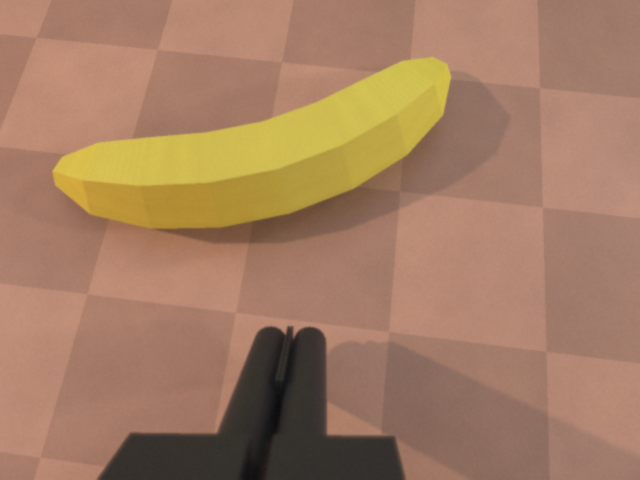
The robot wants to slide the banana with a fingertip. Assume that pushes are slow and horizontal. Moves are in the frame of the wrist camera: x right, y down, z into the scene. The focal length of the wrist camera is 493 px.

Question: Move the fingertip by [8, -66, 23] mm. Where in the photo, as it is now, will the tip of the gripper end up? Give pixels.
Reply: [317, 151]

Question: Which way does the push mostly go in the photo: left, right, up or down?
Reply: up

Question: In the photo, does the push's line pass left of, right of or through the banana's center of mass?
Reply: Right of it

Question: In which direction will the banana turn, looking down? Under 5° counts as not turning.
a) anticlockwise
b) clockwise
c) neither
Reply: a
